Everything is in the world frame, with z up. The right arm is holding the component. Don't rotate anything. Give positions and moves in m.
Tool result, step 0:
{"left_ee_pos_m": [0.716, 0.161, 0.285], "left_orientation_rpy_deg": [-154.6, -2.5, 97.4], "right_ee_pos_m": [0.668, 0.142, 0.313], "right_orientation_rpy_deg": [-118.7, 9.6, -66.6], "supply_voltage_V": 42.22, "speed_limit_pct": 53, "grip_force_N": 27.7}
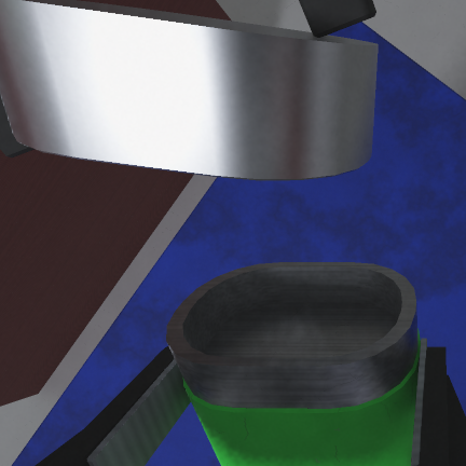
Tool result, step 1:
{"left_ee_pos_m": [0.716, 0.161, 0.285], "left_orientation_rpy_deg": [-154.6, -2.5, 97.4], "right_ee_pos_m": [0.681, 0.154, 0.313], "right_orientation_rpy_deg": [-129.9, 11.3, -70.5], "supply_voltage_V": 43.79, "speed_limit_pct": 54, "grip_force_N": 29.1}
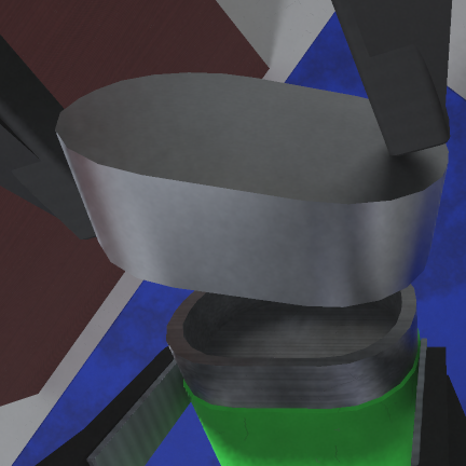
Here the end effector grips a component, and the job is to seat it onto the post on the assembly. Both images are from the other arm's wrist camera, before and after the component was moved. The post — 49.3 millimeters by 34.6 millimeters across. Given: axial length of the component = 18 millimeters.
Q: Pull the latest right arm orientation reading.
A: [-129.9, 11.3, -70.5]
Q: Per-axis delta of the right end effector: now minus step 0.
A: [0.013, 0.012, 0.000]
